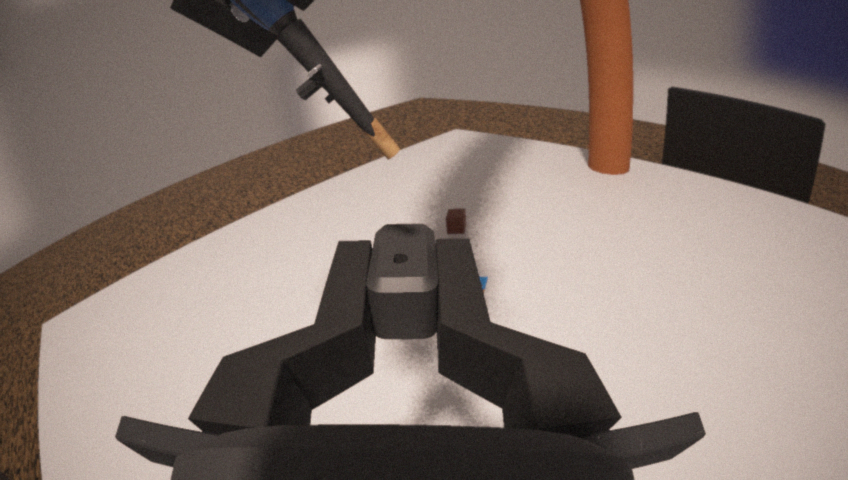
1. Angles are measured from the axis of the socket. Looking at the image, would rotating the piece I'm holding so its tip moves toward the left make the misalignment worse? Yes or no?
No
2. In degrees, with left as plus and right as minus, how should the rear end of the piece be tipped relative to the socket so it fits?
-34.6°
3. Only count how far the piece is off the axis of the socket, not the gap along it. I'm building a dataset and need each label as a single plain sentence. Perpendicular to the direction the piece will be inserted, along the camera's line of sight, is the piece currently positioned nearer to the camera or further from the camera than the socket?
It is positioned nearer to the camera.
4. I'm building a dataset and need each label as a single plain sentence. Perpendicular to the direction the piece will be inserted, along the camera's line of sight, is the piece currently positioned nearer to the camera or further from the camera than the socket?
It is positioned nearer to the camera.
